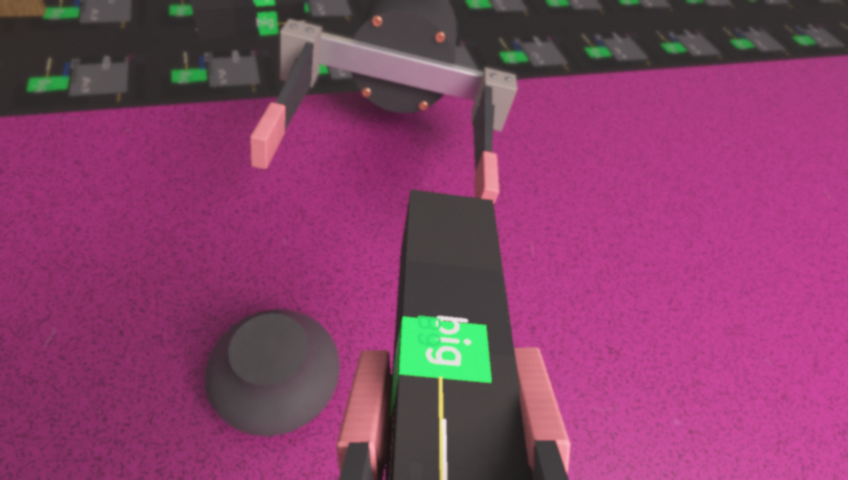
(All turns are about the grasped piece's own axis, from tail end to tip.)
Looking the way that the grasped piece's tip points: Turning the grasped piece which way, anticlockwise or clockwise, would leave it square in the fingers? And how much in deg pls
11° anticlockwise
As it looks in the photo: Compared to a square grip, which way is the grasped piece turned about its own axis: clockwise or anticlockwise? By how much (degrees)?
11° clockwise
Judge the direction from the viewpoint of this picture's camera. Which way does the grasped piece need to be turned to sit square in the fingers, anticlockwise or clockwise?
Anticlockwise
